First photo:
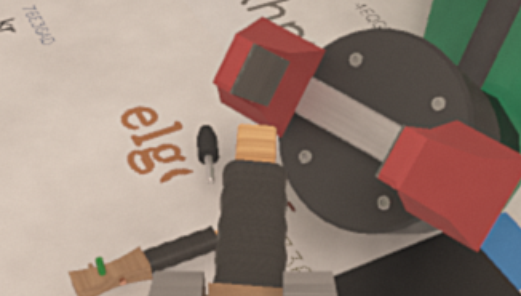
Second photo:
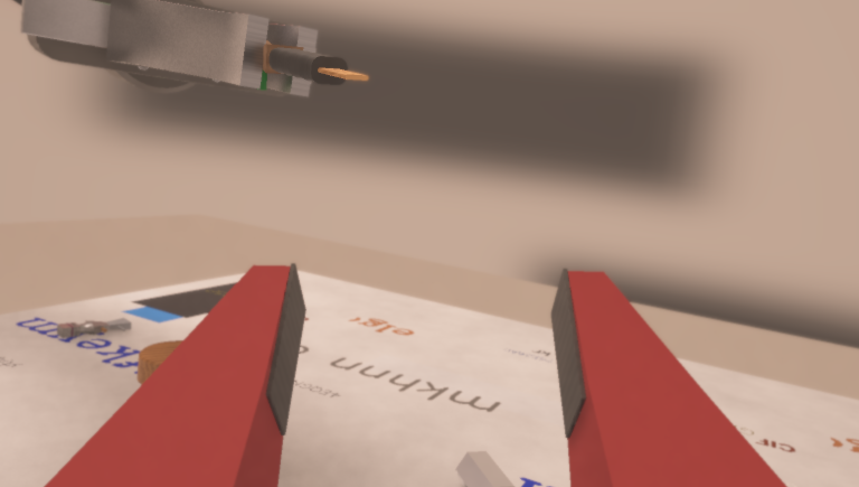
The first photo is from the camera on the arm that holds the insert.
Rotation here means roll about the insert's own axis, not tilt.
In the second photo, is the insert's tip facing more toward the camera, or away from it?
toward

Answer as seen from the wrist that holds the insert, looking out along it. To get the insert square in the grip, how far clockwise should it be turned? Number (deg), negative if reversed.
-6

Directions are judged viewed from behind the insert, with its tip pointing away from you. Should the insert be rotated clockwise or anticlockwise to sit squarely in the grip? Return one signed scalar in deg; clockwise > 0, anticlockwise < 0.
-6
